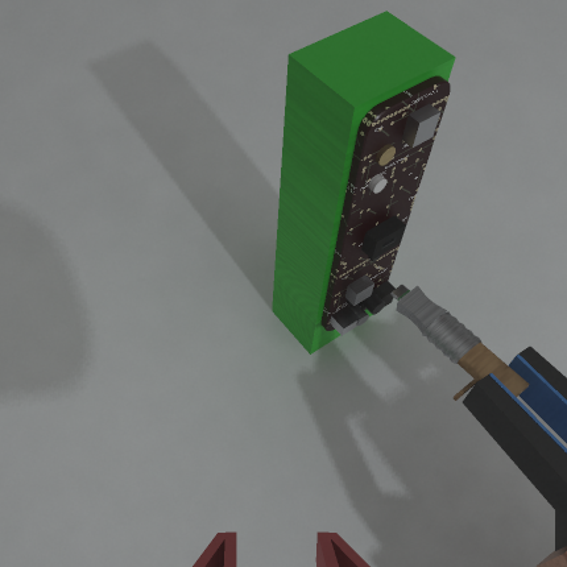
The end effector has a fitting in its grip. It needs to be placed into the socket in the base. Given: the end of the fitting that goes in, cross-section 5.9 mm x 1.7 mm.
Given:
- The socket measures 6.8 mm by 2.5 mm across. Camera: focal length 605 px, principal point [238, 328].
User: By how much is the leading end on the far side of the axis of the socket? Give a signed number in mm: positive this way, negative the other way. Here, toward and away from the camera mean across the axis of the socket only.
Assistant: -6.6

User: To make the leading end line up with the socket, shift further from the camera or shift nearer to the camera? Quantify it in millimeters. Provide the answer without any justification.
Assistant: further, 6.6 mm

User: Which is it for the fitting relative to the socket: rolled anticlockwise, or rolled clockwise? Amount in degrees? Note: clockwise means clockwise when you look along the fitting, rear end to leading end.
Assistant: Hard to tell from this view: probably between 6 deg clockwise and 31 deg anticlockwise. A closer look or another angle would help.

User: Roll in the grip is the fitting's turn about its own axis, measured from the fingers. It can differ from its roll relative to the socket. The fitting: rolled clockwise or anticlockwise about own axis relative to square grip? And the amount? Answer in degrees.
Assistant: Can't tell exactly from this view: somewhere between 2 deg clockwise and 35 deg anticlockwise. A closer look or another angle would help.

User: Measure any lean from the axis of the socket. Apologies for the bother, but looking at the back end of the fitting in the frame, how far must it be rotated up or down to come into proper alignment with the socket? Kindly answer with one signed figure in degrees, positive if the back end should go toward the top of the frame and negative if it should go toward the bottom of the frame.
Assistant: -2°

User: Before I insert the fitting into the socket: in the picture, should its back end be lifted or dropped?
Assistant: Dropped

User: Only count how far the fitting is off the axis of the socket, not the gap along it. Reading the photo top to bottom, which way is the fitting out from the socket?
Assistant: Toward the bottom

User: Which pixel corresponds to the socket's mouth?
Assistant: [389, 242]

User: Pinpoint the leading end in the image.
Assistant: [396, 289]

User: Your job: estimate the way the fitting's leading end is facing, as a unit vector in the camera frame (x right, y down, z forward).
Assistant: [-0.60, -0.66, 0.45]

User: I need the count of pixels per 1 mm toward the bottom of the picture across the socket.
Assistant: 2.7

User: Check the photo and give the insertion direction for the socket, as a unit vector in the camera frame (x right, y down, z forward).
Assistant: [-0.57, -0.69, 0.44]

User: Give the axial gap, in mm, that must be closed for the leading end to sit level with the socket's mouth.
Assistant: 17.6 mm

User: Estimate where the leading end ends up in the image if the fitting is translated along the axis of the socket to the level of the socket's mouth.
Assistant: [364, 258]
